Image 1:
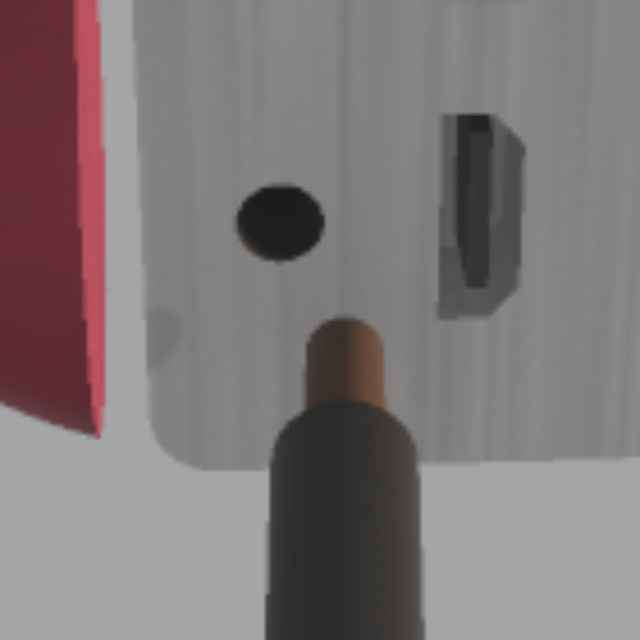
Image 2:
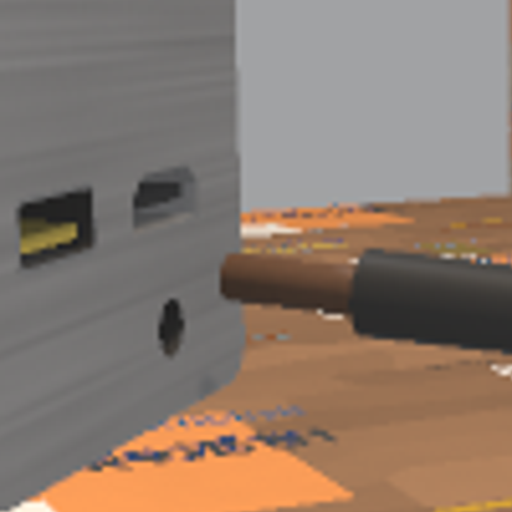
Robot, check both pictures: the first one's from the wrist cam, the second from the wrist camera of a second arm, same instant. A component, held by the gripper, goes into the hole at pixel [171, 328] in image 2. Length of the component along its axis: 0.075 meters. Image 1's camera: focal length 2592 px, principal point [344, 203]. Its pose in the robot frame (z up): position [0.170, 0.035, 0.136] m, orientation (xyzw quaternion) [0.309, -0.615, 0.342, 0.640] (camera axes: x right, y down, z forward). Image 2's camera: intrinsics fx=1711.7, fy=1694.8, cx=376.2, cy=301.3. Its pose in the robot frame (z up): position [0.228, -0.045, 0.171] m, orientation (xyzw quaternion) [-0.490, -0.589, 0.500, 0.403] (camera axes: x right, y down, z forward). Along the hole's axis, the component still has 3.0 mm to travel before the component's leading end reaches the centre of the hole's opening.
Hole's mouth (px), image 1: [280, 223]
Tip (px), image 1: [344, 350]
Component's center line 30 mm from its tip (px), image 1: [344, 613]
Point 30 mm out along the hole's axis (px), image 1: [301, 510]
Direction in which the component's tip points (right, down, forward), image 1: [0.00, -0.40, 0.92]
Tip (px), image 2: [230, 276]
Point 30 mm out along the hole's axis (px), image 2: [482, 341]
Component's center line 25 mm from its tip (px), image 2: [472, 305]
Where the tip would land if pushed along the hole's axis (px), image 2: [201, 275]
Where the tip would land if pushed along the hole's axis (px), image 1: [341, 324]

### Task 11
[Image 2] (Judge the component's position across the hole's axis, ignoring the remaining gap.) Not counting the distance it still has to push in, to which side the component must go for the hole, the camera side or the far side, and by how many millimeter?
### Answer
To the camera side, 6.7 mm.

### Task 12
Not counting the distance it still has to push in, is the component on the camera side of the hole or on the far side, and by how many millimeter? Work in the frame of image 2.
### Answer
On the far side, 6.7 mm.

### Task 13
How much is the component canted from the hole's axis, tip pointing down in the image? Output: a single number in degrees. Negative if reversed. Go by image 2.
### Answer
-4.4

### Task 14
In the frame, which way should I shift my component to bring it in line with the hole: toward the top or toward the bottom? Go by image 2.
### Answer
bottom

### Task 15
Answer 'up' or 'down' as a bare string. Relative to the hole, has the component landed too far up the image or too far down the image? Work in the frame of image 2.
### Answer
up

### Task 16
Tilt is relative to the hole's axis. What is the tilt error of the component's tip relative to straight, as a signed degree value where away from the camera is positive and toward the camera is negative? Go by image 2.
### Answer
+4.9°

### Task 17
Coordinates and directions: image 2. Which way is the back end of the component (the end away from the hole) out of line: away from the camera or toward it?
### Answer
Toward it

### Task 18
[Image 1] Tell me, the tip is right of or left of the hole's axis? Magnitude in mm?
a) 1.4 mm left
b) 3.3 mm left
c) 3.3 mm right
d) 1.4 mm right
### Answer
c

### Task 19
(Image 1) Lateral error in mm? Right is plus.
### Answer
3.3 mm
